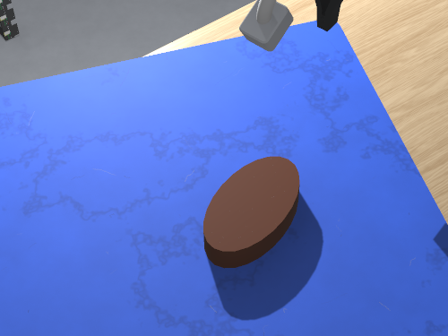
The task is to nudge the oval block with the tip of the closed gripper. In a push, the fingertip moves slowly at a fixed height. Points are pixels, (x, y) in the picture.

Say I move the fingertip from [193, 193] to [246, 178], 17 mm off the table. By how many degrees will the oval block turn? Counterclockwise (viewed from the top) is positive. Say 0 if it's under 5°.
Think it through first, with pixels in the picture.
In the picture, it goes mostly right.
The center of mass is at [252, 210].
The push's line passes above the center of mass.
Pushing right, above the center of mass, turns it clockwise.
Answer: -17
